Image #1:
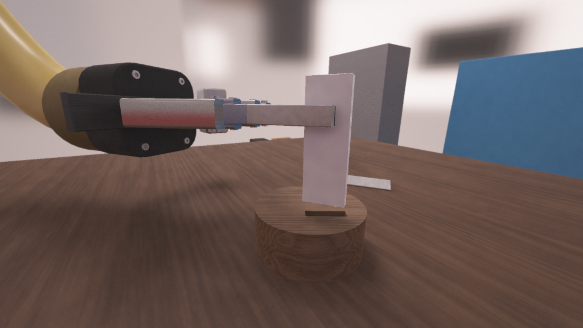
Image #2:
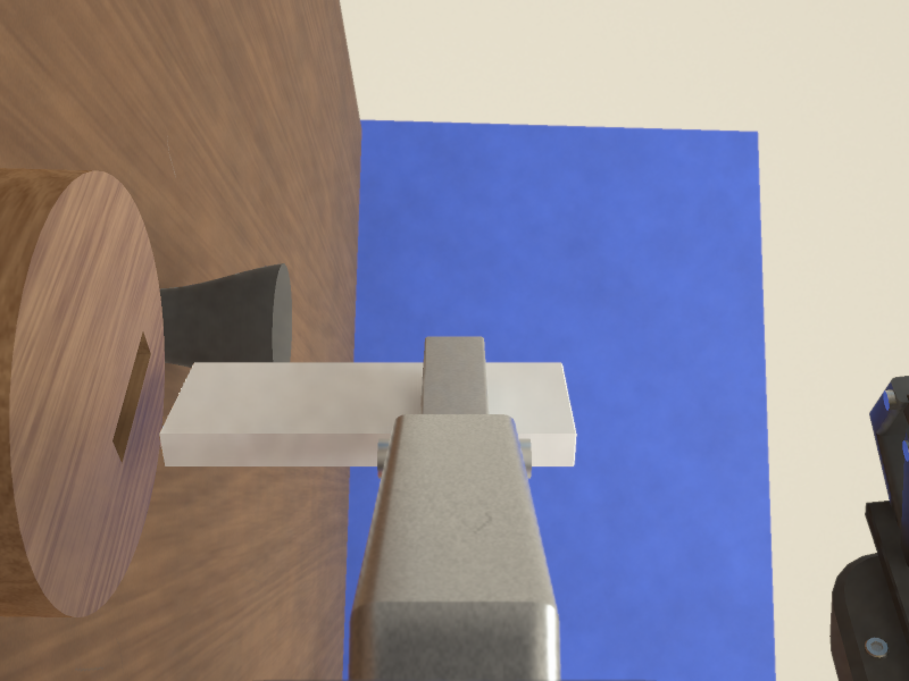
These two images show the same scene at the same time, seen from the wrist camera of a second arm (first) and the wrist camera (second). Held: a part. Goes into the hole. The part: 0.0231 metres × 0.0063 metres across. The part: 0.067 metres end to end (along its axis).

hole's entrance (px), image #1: (325, 213)
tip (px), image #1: (323, 202)
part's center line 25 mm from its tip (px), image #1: (325, 158)
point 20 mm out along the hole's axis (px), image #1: (327, 180)
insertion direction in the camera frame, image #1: [-0.01, 0.96, 0.26]
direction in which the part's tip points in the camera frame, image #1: [-0.01, 0.97, 0.23]
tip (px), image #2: (179, 411)
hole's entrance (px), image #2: (132, 394)
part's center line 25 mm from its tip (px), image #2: (325, 411)
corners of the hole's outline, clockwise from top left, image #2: (143, 330), (150, 354), (121, 463), (112, 441)
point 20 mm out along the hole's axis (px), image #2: (250, 397)
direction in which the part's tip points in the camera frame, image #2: [-1.00, 0.00, 0.00]
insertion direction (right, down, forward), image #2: [-1.00, -0.02, -0.03]
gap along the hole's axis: 8 mm
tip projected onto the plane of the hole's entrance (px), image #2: (133, 410)
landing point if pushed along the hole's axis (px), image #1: (323, 215)
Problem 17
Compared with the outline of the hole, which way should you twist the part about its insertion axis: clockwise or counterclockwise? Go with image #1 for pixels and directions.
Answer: Twist it counterclockwise.
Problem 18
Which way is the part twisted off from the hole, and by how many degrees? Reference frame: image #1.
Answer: Clockwise, 21.9°
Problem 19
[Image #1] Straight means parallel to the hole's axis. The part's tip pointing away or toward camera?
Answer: toward
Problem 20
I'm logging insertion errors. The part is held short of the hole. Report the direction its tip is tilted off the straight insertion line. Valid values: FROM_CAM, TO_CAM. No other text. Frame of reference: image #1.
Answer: TO_CAM
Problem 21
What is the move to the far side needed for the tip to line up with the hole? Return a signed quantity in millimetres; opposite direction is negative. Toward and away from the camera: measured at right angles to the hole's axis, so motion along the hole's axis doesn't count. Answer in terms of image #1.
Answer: 2
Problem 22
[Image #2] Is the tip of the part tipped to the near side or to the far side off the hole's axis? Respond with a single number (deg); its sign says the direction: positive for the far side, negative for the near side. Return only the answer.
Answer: 1.7
